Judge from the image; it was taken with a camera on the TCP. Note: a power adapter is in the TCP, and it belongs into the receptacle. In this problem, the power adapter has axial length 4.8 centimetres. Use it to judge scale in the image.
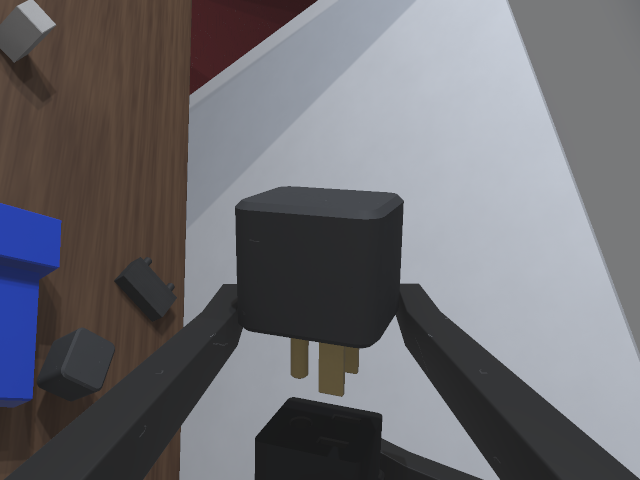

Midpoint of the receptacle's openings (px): (321, 426)
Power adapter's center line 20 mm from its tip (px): (321, 306)
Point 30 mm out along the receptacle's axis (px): (324, 320)
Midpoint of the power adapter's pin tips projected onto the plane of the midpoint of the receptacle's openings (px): (318, 429)
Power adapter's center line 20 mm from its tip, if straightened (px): (322, 305)
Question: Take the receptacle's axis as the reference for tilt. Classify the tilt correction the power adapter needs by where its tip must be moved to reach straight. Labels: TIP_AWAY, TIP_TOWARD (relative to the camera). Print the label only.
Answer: TIP_TOWARD
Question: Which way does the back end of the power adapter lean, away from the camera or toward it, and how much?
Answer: Toward the camera, 2 degrees.
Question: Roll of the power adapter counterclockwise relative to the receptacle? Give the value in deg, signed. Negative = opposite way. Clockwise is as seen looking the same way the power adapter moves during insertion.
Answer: -1
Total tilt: 2°
